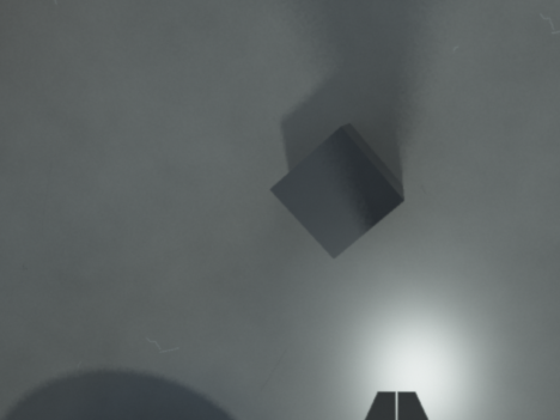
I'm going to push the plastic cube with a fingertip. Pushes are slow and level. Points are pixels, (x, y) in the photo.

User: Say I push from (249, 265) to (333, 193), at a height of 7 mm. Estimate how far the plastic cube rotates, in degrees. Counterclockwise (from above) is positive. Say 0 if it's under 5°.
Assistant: 0
